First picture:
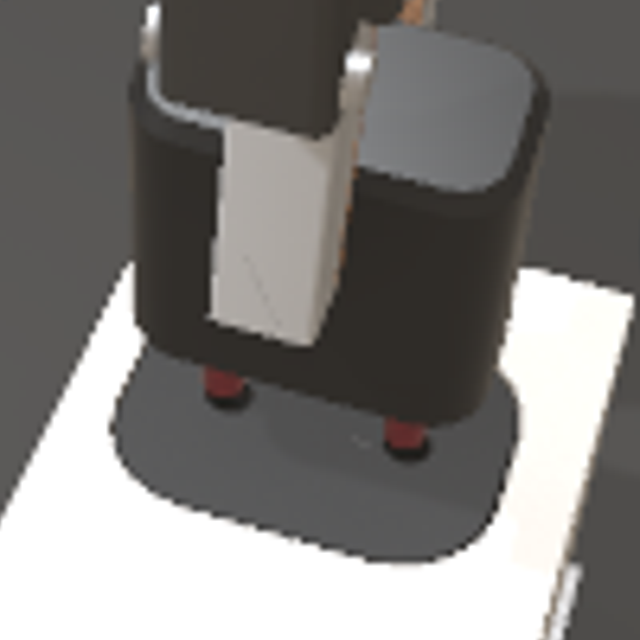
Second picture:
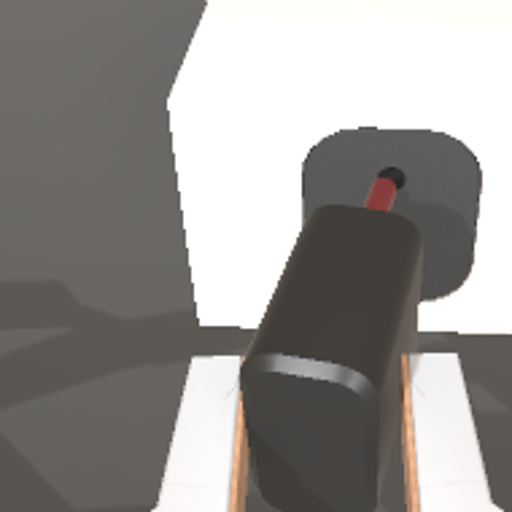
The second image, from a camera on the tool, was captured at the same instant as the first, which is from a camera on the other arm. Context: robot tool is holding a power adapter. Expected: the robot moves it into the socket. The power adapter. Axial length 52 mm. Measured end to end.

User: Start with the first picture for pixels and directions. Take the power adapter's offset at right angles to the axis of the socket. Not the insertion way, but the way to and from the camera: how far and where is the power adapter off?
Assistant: 1.1 mm too close to the camera
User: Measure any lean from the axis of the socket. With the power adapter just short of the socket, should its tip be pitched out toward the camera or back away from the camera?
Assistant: Out toward the camera
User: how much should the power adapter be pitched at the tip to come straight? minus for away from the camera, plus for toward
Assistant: +11°
